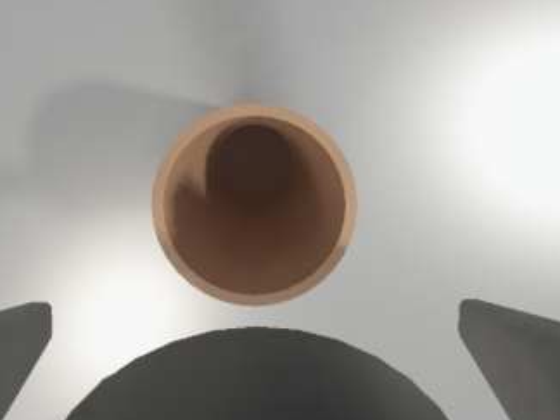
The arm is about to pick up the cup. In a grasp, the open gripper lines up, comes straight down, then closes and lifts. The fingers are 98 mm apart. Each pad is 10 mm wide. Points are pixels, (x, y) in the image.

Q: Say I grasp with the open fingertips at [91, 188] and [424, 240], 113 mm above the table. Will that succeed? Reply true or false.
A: false
